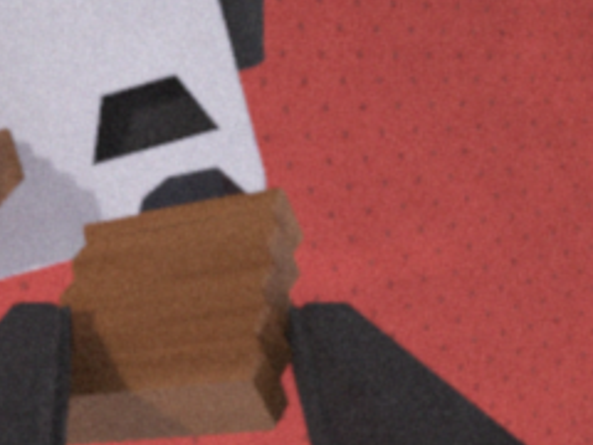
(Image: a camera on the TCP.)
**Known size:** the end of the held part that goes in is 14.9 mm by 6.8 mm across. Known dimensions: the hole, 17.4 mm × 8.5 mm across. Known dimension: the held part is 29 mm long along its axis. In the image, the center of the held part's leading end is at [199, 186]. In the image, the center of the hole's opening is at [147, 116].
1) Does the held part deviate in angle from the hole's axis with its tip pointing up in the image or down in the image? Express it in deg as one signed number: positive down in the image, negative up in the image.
-33

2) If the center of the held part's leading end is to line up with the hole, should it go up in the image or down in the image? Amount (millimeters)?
up, 6 mm

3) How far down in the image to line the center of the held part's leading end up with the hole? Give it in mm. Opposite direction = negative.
-6

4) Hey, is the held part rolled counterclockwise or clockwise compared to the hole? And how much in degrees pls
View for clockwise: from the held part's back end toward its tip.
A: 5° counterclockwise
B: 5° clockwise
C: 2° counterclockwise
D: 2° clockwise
A

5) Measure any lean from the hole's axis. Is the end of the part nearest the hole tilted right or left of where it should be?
right

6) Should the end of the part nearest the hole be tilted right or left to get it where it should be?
left

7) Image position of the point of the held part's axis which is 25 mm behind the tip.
[159, 373]

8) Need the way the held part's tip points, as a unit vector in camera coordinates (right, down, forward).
[0.21, -0.67, 0.71]

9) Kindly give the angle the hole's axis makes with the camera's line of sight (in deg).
4°

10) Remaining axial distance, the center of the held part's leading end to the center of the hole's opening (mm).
Unclear from nearly end-on: probably 17 to 30 mm. A side view would help.

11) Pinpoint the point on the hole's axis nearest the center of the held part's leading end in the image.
[148, 131]
